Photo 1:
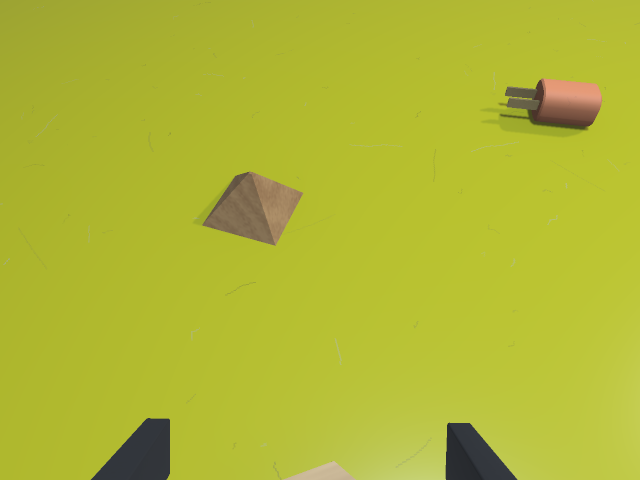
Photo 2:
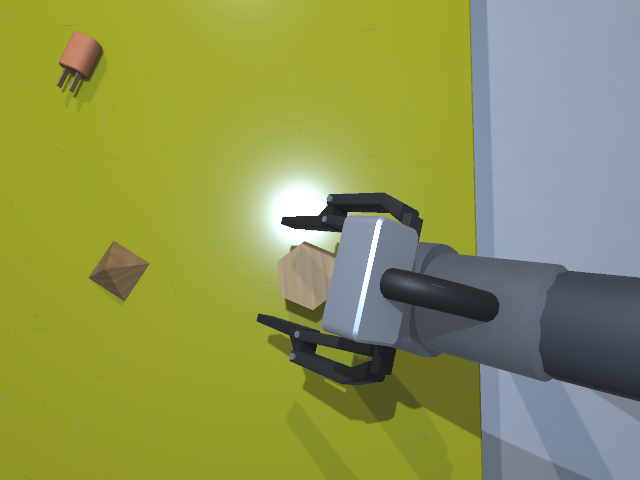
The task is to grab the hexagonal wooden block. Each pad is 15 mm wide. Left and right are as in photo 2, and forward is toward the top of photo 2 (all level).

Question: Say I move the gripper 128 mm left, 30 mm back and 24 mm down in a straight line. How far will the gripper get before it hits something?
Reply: All the way
